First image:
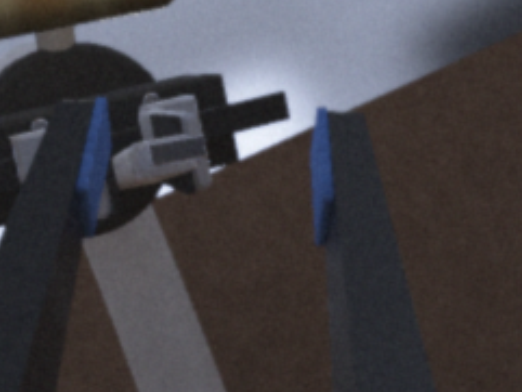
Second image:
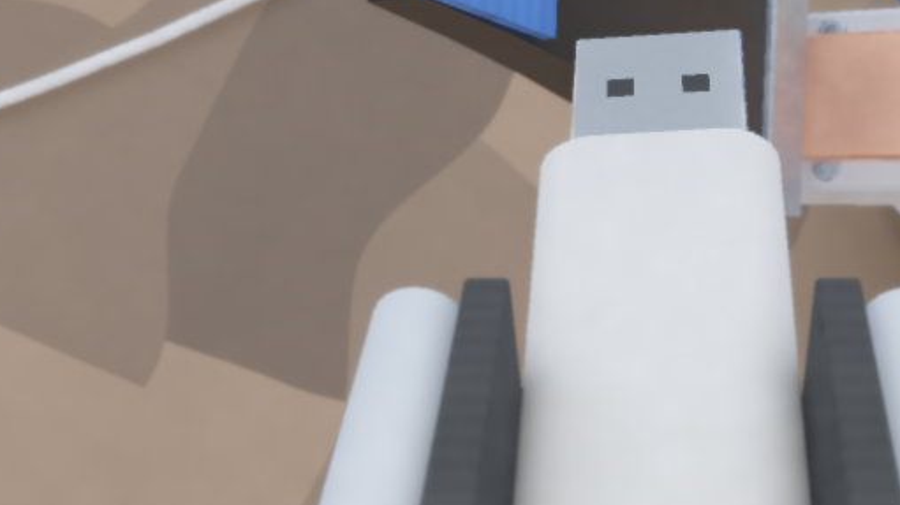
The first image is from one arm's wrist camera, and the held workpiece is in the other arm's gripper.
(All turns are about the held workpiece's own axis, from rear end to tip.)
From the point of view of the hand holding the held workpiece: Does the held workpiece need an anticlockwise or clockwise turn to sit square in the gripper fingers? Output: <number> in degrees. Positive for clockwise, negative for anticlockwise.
4
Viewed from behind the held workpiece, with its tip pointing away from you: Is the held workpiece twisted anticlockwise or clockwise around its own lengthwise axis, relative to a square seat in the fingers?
Anticlockwise
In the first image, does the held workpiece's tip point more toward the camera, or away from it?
Toward
